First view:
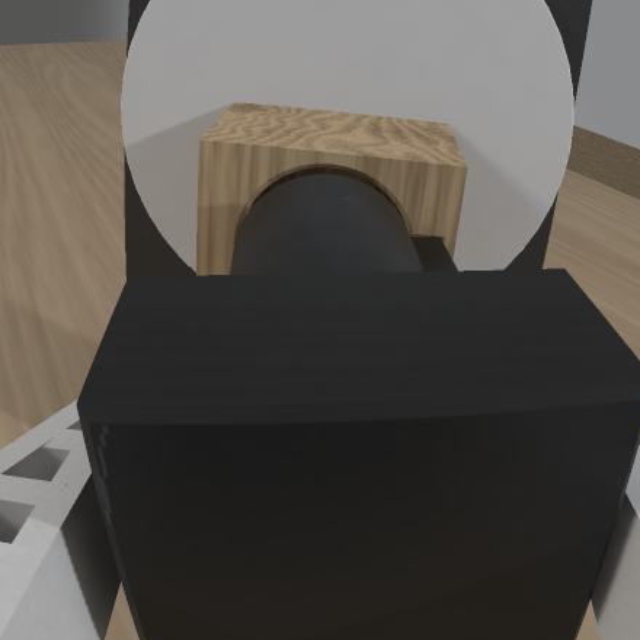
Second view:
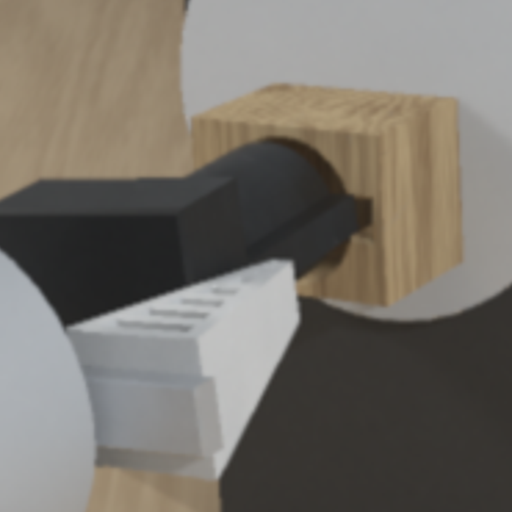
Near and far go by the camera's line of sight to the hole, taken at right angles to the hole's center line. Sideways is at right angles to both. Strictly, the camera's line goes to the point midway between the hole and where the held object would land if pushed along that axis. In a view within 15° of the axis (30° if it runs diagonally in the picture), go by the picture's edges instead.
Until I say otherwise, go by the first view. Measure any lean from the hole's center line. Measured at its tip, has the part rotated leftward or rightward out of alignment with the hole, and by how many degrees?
Leftward, 7°
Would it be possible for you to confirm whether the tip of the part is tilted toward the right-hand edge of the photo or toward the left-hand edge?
It is tilted toward the left-hand edge.
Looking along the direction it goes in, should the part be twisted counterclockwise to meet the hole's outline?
No.
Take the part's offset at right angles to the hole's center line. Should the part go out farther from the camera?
Yes
